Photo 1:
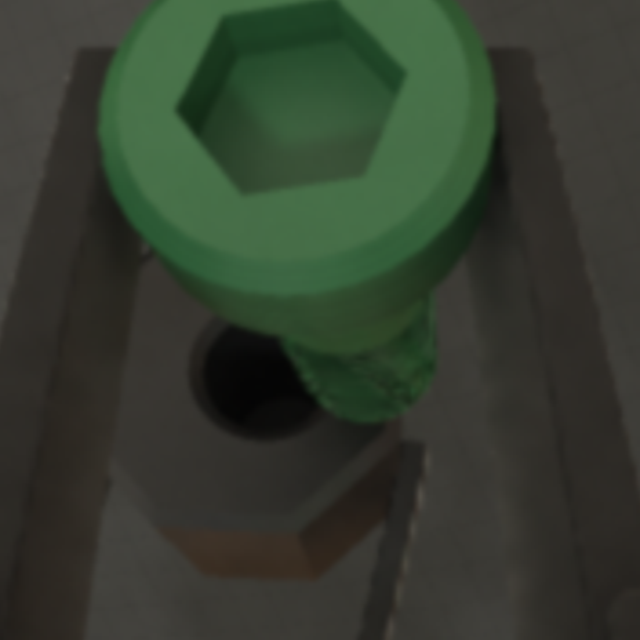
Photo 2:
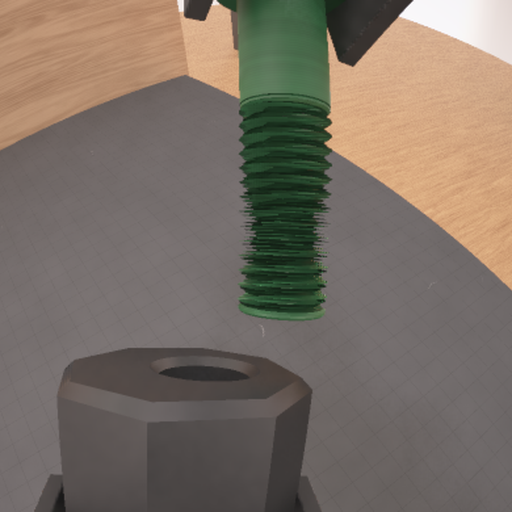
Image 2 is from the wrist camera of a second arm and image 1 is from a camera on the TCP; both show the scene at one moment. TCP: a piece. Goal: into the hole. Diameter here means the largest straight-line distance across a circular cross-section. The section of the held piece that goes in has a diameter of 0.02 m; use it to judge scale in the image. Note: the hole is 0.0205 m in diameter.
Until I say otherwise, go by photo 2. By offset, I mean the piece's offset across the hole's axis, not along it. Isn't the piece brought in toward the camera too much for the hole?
No

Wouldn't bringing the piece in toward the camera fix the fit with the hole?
Yes

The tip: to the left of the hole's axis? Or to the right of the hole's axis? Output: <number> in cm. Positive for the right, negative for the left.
+1.61

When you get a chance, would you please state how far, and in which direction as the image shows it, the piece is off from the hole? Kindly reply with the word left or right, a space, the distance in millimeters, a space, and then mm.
right 16.1 mm

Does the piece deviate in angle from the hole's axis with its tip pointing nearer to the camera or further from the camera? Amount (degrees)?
6° further

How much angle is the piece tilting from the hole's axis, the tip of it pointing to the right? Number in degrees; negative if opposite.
+1

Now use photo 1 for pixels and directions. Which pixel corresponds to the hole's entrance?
[265, 368]

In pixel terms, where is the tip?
[369, 359]

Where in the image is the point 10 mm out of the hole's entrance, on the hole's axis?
[260, 348]

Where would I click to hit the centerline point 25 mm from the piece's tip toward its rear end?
[356, 316]

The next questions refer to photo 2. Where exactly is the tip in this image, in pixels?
[281, 312]

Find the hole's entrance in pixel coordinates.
[204, 367]

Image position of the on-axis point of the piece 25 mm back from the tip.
[285, 198]

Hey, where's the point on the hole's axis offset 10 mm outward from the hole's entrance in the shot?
[207, 322]

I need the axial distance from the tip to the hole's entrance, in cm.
1.30

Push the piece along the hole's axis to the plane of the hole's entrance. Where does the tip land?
[276, 369]

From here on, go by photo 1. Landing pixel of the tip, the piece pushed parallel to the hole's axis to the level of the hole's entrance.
[370, 384]
